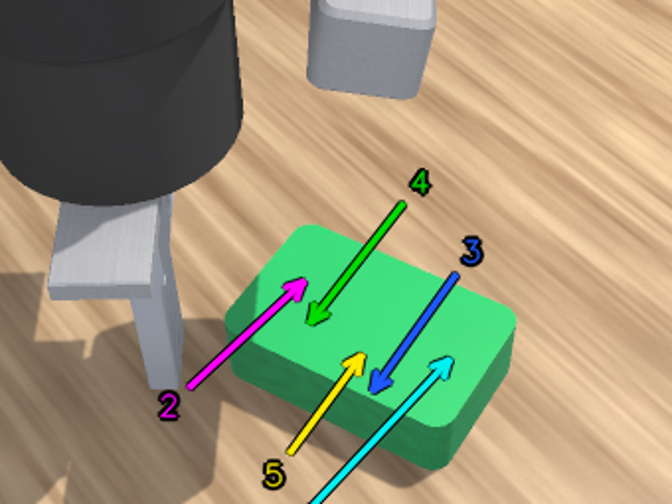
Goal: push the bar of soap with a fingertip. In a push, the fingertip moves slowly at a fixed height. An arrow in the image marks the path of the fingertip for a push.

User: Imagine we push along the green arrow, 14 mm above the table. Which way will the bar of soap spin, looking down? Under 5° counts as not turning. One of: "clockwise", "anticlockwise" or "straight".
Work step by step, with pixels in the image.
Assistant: The push goes from (402, 204) to (310, 321).
In the image, it goes mostly down.
The center of mass is at (369, 342). Projected to the push's height, it's at (369, 337).
The push's line passes left of the center of mass.
Pushing down, left of the center of mass, turns it counterclockwise.
Answer: anticlockwise
